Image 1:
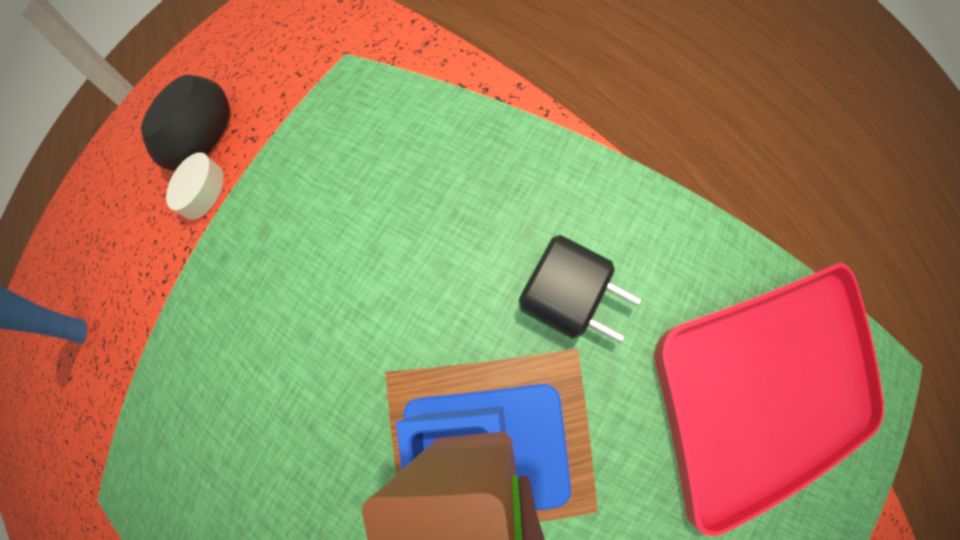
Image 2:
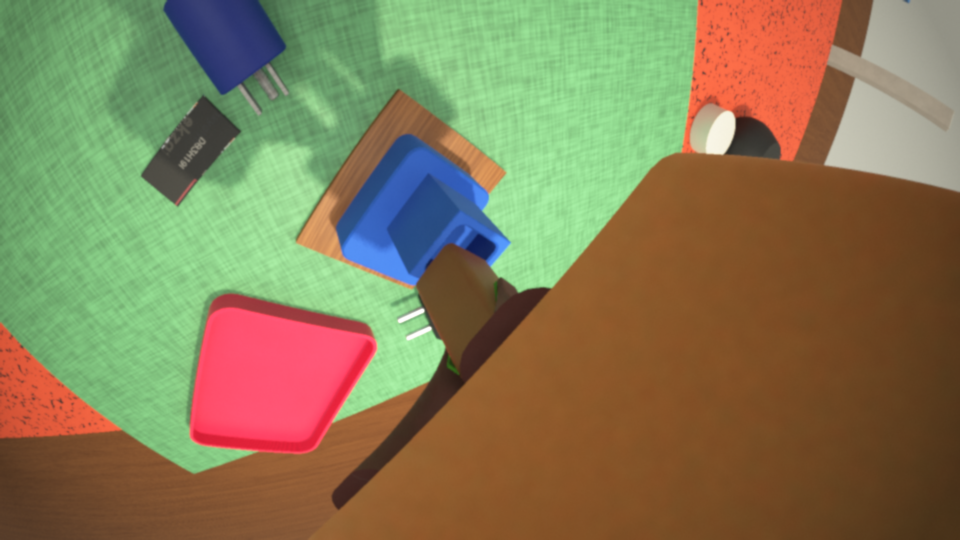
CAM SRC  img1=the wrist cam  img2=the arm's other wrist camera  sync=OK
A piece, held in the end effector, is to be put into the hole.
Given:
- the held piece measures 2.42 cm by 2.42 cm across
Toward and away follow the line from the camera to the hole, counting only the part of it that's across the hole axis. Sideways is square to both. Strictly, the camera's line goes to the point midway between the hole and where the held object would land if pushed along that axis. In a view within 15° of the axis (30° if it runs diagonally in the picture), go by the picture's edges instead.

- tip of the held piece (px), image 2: (452, 275)
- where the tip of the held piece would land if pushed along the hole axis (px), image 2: (449, 270)
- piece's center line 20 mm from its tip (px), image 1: (466, 495)
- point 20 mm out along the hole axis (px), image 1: (439, 485)
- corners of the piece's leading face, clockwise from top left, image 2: (448, 240), (490, 263), (455, 305), (412, 287)
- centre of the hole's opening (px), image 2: (462, 258)
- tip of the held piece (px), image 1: (475, 472)
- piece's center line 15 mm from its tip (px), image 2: (466, 297)
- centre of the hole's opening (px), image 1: (452, 469)
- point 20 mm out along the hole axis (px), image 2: (484, 288)

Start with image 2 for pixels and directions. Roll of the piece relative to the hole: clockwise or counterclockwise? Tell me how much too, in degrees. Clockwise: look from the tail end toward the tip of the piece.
1 degree counterclockwise

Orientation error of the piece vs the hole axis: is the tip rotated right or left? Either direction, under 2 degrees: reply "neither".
neither

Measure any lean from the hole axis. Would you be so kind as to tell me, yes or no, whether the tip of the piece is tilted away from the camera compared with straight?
Yes

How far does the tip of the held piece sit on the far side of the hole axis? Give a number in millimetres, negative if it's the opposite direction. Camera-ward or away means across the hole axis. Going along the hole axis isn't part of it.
2

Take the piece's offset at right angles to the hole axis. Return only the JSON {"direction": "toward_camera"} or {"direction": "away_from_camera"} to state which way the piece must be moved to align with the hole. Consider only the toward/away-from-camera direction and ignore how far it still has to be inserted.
{"direction": "toward_camera"}
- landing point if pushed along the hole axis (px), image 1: (476, 470)

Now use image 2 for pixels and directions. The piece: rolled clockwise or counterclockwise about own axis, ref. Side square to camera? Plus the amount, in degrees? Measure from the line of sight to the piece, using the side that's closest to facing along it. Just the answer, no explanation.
26 degrees counterclockwise
